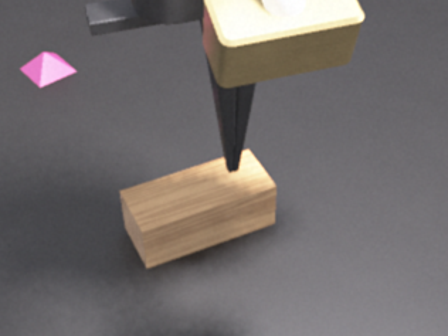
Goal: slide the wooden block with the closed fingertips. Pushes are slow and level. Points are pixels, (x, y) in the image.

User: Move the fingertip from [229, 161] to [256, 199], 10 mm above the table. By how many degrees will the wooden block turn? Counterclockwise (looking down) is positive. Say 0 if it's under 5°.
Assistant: -26
